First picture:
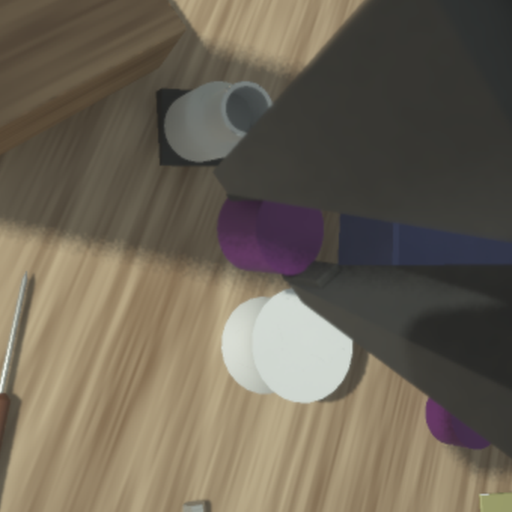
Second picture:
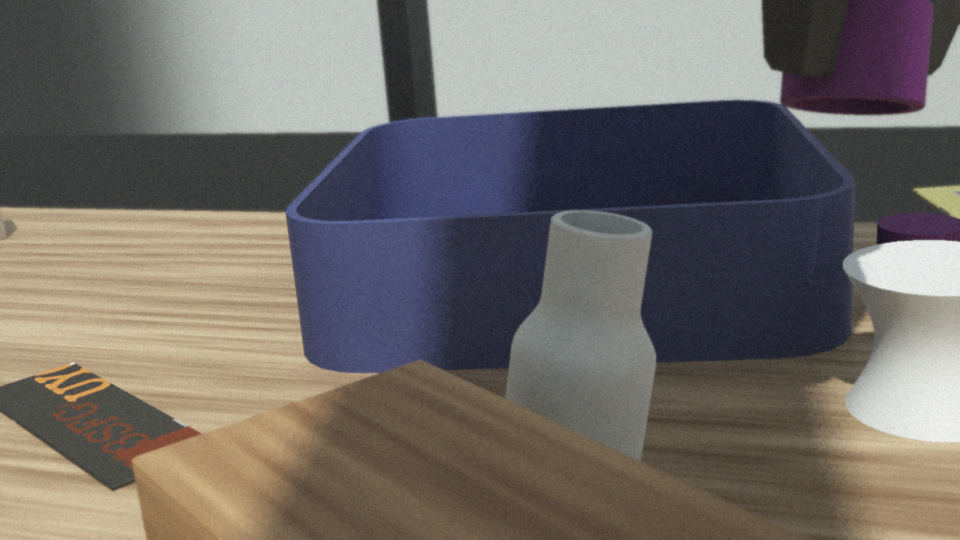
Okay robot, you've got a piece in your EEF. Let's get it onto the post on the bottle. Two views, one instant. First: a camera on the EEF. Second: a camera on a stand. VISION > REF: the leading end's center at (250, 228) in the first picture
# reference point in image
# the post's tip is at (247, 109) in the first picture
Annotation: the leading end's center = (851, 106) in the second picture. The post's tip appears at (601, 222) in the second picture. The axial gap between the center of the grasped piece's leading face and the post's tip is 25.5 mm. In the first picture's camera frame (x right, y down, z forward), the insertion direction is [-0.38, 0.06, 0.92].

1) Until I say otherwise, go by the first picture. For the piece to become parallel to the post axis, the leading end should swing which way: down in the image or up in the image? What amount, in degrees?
2° down
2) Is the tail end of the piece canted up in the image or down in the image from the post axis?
Down
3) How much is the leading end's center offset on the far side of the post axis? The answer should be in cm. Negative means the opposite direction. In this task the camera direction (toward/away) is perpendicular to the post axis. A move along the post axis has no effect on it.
-1.61
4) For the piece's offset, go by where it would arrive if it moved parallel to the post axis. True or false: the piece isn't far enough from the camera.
True
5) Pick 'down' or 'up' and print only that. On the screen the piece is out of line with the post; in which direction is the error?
down
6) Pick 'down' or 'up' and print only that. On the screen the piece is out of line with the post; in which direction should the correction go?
up
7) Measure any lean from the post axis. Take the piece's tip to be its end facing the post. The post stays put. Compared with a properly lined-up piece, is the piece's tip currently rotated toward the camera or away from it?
The tip is rotated 15° toward the camera.
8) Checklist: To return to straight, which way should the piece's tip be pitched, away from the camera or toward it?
The tip should be pitched 15° away from the camera.
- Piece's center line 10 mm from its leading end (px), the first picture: (275, 228)
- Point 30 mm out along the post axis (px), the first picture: (290, 93)
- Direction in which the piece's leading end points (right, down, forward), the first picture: [-0.61, 0.06, 0.79]
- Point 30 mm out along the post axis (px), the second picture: (626, 49)
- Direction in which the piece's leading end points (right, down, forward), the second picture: [-0.07, 1.00, 0.02]
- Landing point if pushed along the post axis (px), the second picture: (821, 255)
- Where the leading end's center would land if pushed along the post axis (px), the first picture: (217, 226)
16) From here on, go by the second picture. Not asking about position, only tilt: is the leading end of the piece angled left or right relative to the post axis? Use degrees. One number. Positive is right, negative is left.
5
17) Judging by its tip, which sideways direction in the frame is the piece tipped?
Right
